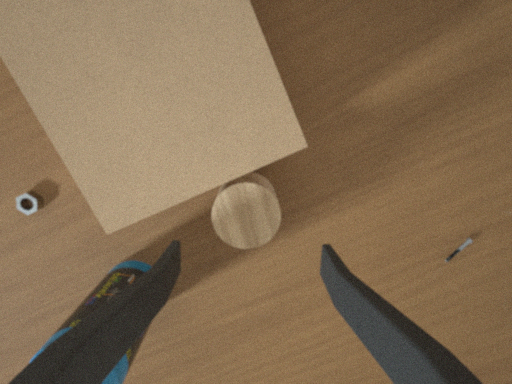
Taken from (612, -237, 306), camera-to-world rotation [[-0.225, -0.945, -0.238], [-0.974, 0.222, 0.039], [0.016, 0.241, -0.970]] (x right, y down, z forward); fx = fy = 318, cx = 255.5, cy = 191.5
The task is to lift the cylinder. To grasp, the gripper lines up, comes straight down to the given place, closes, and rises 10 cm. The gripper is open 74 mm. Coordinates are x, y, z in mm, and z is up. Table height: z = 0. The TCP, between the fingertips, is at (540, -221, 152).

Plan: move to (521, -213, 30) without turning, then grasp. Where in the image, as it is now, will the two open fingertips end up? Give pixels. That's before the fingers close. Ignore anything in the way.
(206, 218) and (287, 220)

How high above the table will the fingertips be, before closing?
30 mm

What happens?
It's held firmly, and lifts cleanly.
